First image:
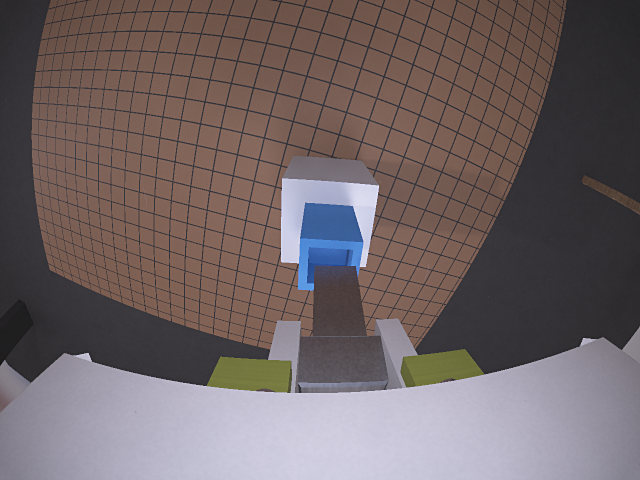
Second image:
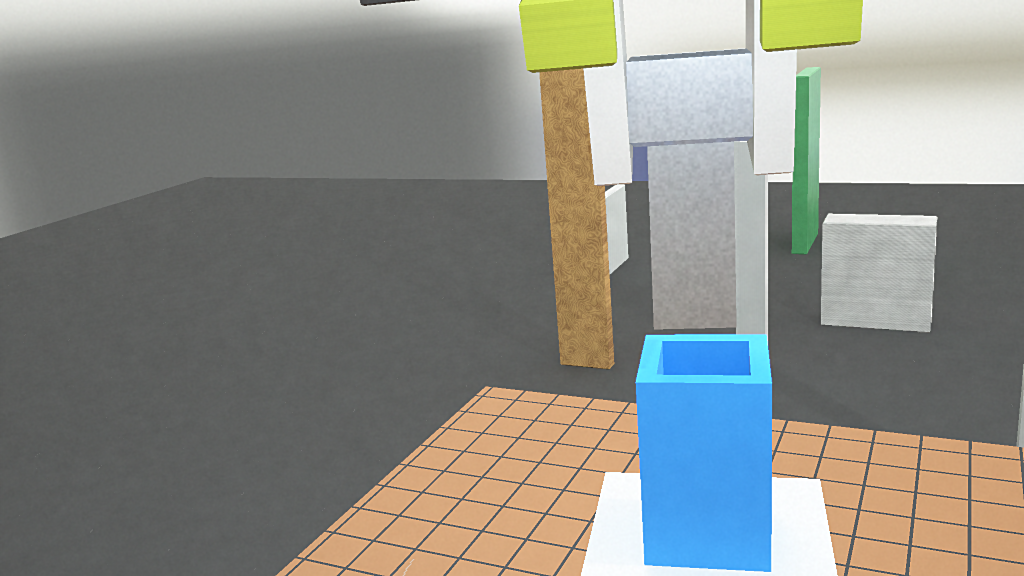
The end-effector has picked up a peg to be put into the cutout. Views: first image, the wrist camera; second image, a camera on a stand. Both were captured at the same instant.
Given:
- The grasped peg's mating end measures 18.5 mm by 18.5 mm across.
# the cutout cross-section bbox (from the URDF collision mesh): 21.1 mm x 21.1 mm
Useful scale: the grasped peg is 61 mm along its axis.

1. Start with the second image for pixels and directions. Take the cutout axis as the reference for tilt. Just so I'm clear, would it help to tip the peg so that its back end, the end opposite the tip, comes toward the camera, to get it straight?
Yes

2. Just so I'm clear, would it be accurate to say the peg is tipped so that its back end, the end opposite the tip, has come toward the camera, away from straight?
No

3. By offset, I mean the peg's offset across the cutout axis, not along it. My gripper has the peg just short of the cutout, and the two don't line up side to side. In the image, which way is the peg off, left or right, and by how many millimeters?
Left, 2.3 mm

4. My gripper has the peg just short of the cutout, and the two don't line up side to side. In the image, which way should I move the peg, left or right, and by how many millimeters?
Right, 2.3 mm

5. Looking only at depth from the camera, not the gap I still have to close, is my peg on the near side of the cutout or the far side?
It's on the far side.

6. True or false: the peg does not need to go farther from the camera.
True

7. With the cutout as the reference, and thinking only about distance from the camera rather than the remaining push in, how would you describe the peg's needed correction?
Closer to the camera
